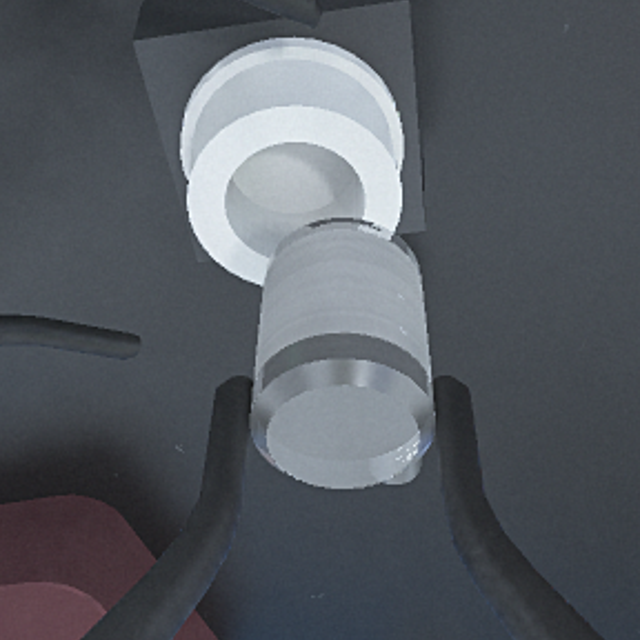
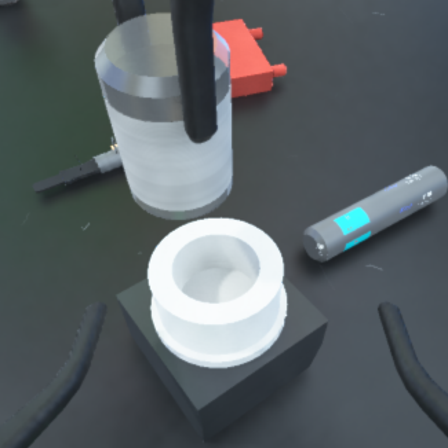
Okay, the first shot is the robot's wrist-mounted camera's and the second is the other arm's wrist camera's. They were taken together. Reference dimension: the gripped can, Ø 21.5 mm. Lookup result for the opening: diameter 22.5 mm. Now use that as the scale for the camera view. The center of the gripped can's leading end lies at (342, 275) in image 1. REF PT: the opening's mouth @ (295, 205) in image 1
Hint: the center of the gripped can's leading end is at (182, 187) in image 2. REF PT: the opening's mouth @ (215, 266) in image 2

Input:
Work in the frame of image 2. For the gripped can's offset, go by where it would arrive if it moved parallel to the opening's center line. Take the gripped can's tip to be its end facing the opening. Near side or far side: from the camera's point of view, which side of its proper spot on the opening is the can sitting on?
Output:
Far side

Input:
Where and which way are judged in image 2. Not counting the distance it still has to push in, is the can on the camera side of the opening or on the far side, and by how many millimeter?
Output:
On the far side, 4.5 mm.

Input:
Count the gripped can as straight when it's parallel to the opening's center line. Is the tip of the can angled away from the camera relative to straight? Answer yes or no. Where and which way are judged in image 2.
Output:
yes

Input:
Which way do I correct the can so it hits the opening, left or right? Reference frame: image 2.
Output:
right

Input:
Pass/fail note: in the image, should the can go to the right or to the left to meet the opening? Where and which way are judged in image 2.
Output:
To the right
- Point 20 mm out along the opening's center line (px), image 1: (299, 283)
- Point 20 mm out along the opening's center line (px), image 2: (210, 209)
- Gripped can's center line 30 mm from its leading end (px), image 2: (162, 50)
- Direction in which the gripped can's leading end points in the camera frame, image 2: [-0.01, 0.50, 0.86]
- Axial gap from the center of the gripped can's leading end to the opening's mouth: 22.9 mm
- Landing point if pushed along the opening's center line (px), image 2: (193, 256)
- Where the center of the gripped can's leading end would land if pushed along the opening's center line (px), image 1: (333, 185)

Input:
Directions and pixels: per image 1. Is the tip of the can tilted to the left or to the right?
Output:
The tip is tilted to the right.

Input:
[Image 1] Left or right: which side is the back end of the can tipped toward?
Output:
Left
